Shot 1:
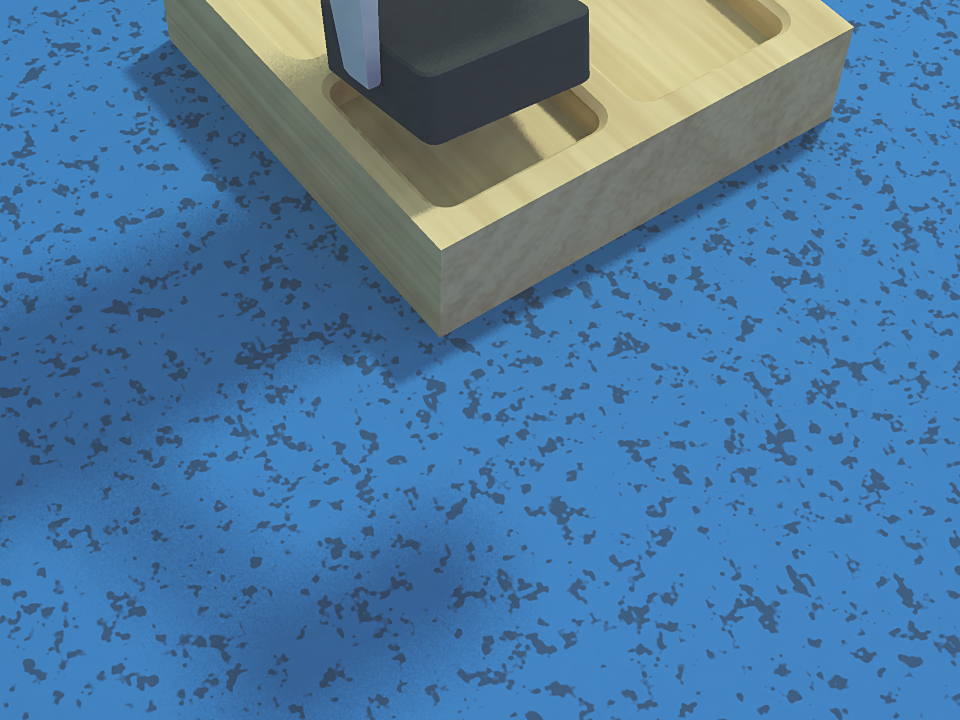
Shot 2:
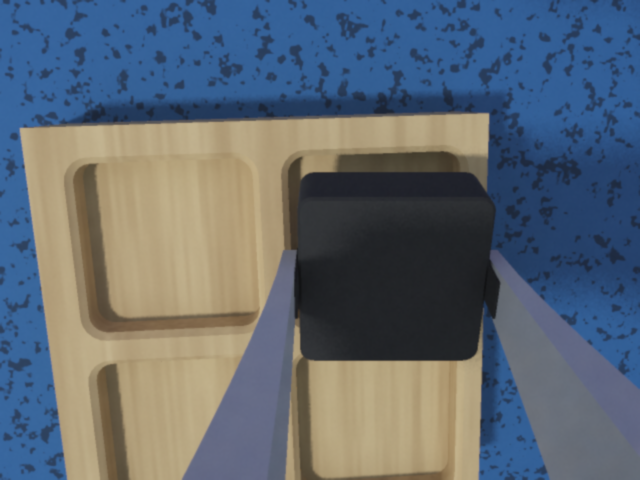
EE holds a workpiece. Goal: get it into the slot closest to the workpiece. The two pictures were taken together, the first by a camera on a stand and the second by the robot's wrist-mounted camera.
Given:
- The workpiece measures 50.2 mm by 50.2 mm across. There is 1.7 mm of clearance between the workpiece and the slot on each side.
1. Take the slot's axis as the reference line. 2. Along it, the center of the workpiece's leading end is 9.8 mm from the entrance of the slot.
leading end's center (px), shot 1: (457, 73)
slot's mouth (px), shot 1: (464, 101)
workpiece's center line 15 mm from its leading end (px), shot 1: (454, 21)
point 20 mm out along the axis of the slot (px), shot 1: (465, 43)
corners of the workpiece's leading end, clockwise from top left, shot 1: (326, 67), (481, 6), (592, 79), (431, 148)
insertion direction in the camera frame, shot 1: [-0.03, 0.60, 0.80]
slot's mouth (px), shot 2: (376, 240)
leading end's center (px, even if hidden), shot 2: (385, 251)
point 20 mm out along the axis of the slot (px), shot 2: (386, 256)
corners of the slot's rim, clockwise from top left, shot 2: (286, 157), (462, 151), (459, 317), (294, 325)
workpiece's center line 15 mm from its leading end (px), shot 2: (390, 276)
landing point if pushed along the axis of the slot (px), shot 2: (380, 243)
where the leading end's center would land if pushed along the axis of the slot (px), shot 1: (457, 100)
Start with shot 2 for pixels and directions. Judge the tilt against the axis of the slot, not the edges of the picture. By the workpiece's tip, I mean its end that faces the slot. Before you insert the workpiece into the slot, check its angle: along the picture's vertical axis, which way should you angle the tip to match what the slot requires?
Down
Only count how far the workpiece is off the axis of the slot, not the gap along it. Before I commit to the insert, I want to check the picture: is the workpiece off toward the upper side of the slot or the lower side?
It's off toward the lower side in the picture.
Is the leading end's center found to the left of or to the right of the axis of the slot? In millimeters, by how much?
1.4 mm right
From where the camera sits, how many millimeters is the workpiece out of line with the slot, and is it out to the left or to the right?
1.4 mm, to the right
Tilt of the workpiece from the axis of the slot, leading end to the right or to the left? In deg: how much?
3° right
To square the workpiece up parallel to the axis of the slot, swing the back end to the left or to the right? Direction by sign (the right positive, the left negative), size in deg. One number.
3
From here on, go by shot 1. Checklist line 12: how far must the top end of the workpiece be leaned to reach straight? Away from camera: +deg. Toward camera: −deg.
-12°
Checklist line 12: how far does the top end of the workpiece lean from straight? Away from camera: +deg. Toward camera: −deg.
12°
